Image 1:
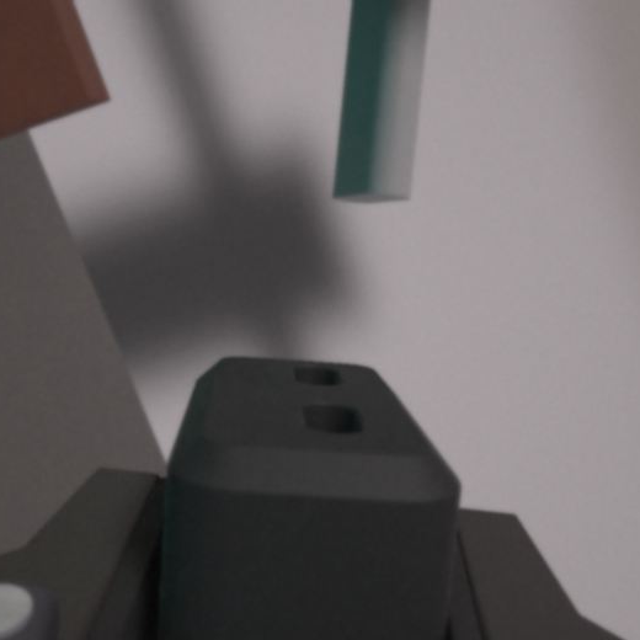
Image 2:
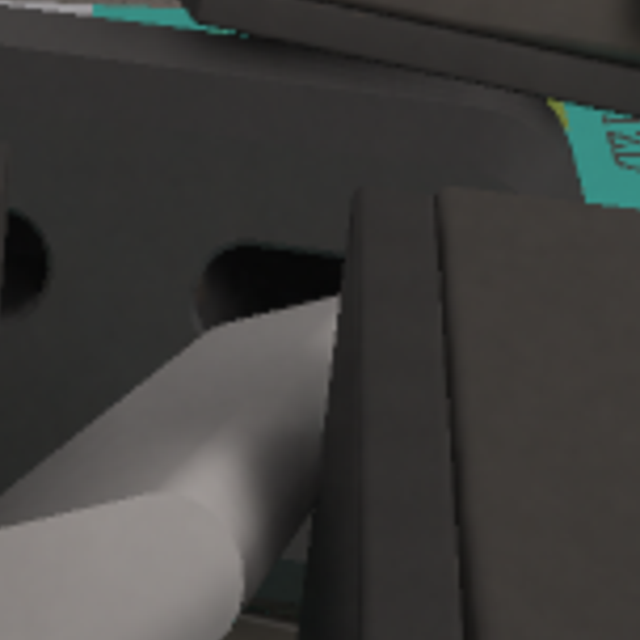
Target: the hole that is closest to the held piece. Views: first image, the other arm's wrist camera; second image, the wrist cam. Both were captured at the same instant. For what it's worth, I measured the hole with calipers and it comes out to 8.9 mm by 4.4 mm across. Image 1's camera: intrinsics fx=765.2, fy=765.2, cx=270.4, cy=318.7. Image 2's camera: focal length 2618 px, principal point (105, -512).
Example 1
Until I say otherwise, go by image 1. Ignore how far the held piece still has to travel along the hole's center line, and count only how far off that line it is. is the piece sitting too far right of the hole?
yes
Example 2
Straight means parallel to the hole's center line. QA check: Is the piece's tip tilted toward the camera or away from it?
The tip is tilted 5° toward the camera.
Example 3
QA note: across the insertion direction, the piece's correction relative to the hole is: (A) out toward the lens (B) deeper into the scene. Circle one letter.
B
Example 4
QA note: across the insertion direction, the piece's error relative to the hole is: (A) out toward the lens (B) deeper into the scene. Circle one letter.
A
